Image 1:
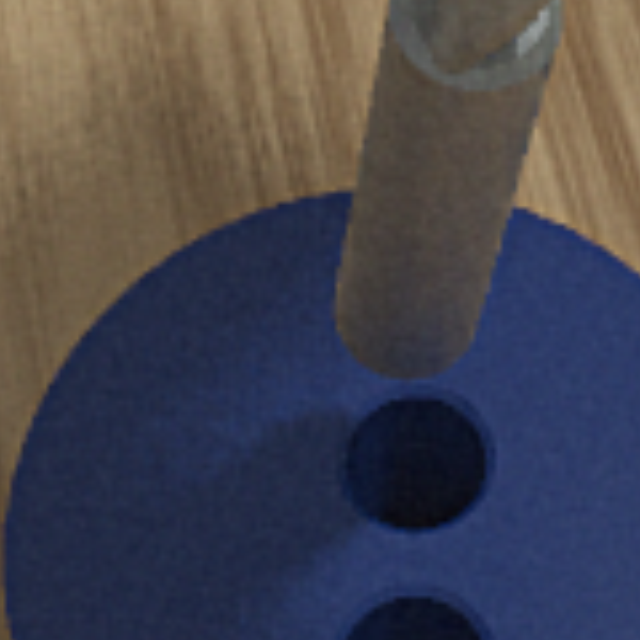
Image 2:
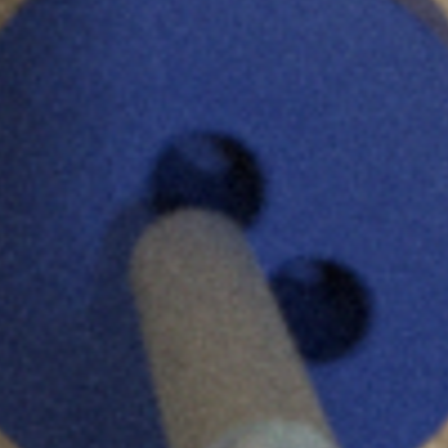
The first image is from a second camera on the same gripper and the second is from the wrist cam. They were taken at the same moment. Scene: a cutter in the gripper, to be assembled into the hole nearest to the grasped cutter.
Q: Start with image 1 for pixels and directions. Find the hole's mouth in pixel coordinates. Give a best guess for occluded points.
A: x=415, y=458
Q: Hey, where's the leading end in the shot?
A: x=404, y=315
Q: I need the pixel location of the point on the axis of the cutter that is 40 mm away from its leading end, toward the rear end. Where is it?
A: x=459, y=82
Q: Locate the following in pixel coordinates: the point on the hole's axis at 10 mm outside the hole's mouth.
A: x=411, y=402
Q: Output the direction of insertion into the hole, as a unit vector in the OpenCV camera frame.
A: [0.03, 0.66, 0.75]
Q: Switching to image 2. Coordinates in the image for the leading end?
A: x=191, y=266
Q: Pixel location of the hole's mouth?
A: x=206, y=191
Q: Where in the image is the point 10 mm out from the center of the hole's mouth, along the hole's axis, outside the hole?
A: x=200, y=219
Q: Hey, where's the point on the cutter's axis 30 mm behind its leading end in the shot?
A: x=231, y=387
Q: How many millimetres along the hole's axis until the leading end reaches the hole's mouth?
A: 24.5 mm
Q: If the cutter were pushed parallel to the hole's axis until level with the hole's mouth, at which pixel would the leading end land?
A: x=207, y=191
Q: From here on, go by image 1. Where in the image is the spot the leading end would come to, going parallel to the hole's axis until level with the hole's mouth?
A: x=415, y=458
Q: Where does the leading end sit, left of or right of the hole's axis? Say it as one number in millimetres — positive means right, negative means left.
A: 0.0
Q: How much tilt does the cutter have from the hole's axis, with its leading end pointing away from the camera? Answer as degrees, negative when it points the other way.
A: 6.7
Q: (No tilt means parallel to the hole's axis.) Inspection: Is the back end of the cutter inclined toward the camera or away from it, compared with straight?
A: The back end is inclined 6.7° toward the camera.
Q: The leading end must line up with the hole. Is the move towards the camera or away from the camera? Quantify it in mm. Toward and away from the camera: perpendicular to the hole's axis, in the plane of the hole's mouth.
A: away, 0.1 mm
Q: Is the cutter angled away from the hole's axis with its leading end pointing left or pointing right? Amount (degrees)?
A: left, 6.7°
